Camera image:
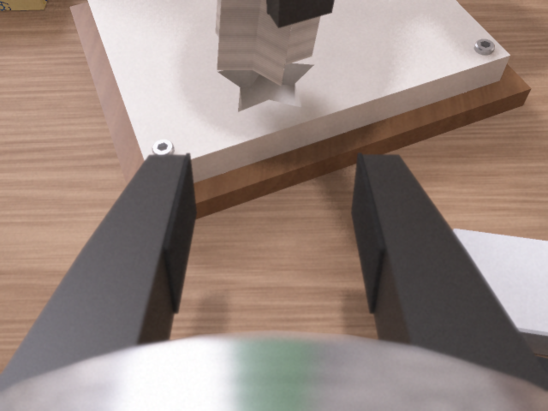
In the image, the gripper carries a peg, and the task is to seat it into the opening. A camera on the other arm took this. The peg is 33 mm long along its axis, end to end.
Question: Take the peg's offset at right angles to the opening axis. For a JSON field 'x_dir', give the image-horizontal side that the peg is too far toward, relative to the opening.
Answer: left
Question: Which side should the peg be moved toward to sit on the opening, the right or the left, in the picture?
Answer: right
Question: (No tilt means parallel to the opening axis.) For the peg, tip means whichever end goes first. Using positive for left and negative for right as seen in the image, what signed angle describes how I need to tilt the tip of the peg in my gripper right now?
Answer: -9°
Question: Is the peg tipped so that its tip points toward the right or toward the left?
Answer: Its tip points toward the left.
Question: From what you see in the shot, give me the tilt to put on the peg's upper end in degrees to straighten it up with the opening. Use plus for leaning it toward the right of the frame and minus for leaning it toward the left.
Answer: -9°
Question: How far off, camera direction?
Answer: 5 mm too close to the camera.
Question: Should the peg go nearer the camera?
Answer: No
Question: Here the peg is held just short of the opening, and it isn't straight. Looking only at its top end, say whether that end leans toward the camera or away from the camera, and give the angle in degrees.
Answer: Away from the camera, 6°
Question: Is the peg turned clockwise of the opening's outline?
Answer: Yes.
